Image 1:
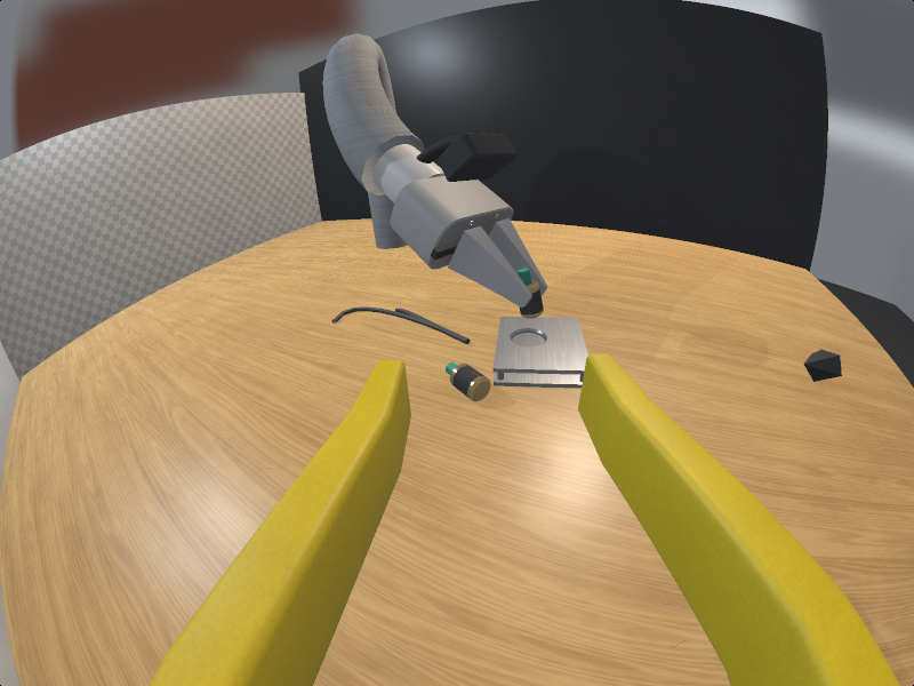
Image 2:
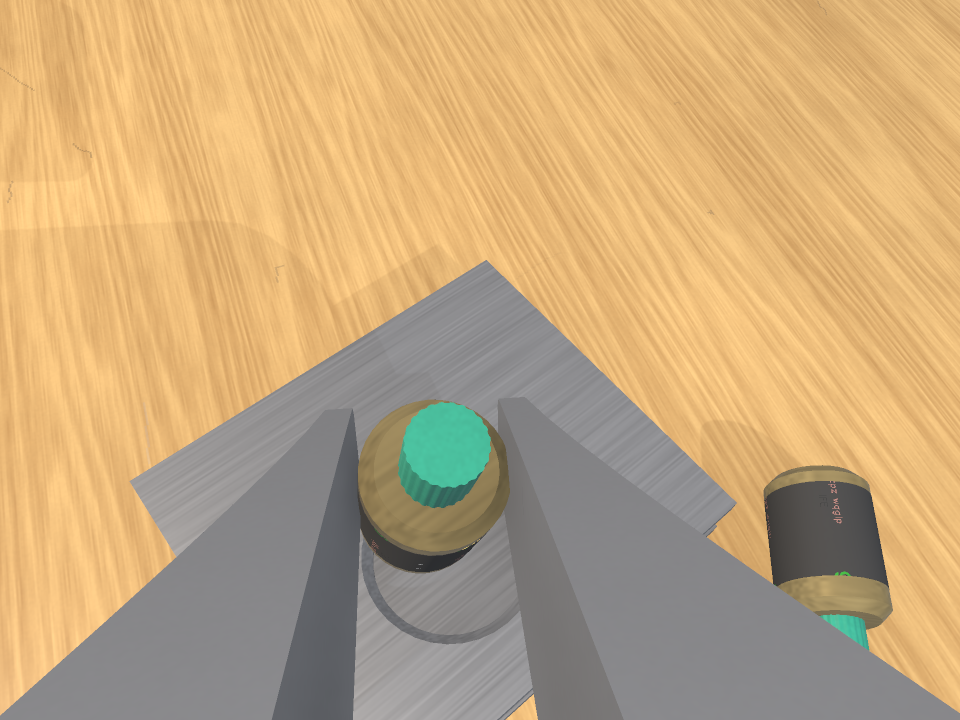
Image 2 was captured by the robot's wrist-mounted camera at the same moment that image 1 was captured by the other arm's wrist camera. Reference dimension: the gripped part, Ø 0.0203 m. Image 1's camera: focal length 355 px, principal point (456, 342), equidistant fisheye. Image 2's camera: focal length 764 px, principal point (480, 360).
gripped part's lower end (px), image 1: (532, 314)
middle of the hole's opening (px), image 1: (528, 337)
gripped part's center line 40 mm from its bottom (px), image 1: (523, 270)
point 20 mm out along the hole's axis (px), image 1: (529, 316)
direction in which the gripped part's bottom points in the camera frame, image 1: [0.27, 0.85, 0.44]
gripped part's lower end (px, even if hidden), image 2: (420, 510)
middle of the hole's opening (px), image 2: (450, 551)
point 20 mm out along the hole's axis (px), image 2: (450, 513)
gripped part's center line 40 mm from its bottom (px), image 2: (447, 445)
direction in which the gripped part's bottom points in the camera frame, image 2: [-0.15, 0.37, 0.92]
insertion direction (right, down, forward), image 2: [-0.03, 0.53, 0.85]
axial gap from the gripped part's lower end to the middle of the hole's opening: 21 mm
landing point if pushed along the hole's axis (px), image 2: (424, 551)
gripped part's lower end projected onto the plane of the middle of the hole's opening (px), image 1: (532, 335)
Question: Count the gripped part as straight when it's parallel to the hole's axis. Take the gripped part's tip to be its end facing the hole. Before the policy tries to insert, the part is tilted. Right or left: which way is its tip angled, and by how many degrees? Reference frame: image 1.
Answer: Right, 12 degrees
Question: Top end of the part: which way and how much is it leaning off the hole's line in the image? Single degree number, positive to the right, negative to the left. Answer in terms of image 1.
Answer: -12°
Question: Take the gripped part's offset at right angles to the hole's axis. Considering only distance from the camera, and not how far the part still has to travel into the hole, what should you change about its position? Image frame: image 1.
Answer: Move it closer to the camera
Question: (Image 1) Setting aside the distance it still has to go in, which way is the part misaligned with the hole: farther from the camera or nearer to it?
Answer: Farther
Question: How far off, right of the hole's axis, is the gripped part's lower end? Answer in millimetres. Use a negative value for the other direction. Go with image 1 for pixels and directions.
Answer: 3
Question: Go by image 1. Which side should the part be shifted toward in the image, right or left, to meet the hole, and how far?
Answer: Left, 3 mm
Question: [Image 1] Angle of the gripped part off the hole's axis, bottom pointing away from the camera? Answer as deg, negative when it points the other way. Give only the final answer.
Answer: -1
